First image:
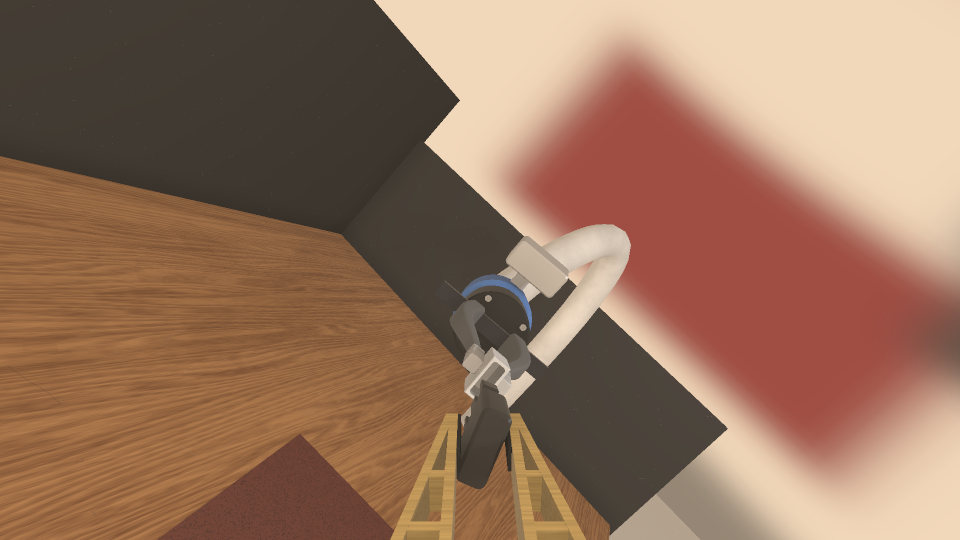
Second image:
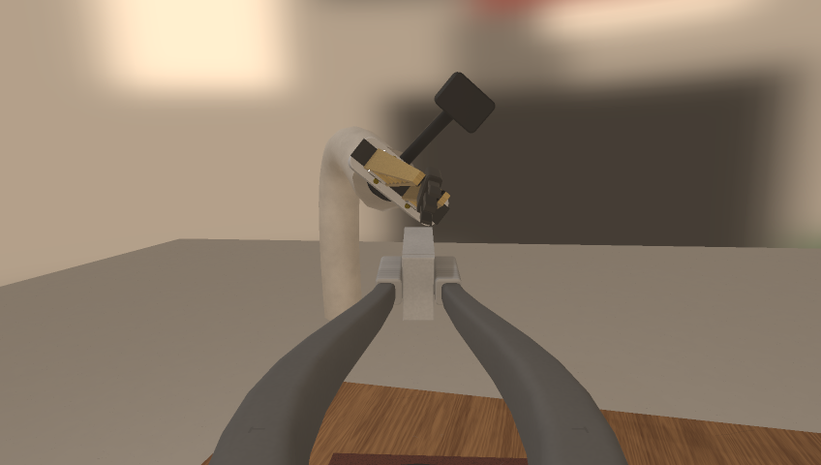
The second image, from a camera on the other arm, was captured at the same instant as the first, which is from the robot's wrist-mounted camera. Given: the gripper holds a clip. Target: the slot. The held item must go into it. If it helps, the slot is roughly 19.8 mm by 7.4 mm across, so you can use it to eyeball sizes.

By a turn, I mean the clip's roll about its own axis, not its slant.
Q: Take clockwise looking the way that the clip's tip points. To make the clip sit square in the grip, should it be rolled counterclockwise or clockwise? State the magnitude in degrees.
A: Counterclockwise, 23°
